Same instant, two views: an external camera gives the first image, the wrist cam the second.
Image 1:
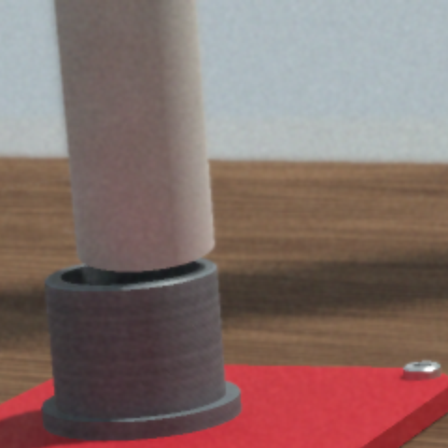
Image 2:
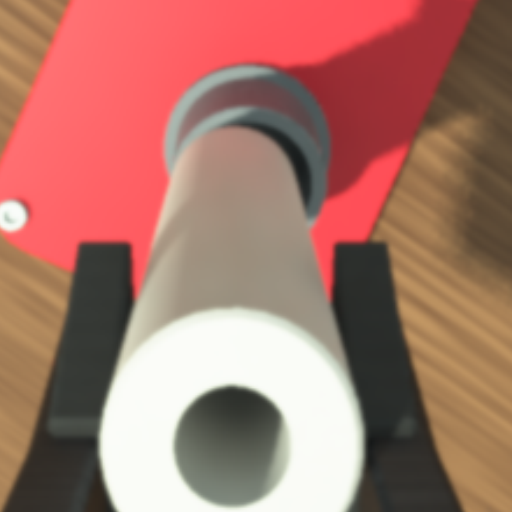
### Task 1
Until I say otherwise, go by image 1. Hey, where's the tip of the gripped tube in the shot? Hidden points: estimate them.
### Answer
[145, 248]
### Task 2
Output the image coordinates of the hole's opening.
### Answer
[130, 271]
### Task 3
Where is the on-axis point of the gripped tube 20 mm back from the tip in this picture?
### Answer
[134, 109]
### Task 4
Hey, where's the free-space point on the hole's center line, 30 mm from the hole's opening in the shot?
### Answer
[112, 55]
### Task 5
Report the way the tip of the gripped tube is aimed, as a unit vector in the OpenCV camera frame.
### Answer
[0.11, 0.91, 0.40]
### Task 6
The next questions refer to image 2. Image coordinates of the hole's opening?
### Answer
[248, 184]
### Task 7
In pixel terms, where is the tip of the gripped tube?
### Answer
[233, 190]
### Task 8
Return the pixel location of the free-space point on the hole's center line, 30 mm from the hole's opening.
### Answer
[251, 261]
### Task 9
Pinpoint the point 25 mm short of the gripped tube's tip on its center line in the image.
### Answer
[233, 226]
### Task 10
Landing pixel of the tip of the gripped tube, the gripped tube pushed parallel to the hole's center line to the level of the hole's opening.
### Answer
[233, 184]
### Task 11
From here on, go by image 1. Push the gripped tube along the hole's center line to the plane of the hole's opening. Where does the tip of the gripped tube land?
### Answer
[147, 269]
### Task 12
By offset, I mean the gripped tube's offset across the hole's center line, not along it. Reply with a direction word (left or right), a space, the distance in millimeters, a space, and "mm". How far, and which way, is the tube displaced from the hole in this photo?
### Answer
right 2.4 mm
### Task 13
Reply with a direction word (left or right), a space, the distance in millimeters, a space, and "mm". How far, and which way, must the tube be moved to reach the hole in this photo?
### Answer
left 2.4 mm
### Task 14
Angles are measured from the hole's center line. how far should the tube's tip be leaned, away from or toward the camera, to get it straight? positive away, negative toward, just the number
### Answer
-9°
